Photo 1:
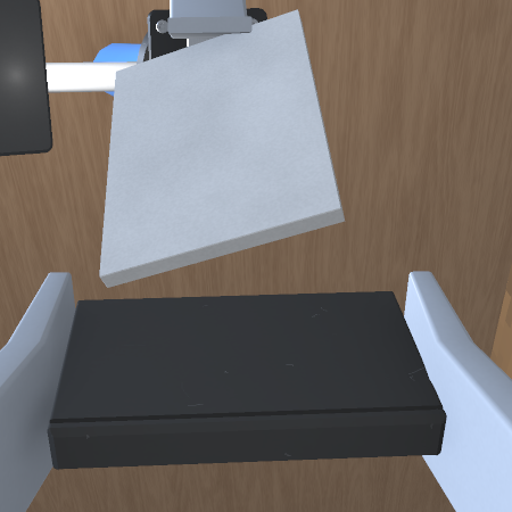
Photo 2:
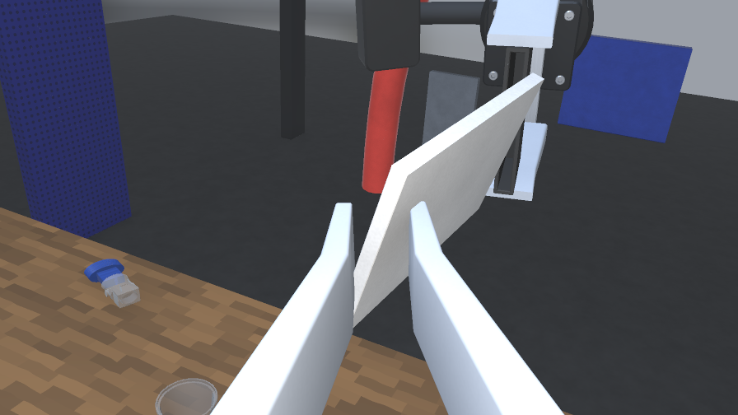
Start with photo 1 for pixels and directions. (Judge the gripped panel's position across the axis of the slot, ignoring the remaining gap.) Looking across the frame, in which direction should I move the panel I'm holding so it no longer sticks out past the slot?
To the right.
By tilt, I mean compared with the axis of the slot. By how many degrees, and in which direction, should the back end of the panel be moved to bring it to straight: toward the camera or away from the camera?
17°, away from the camera
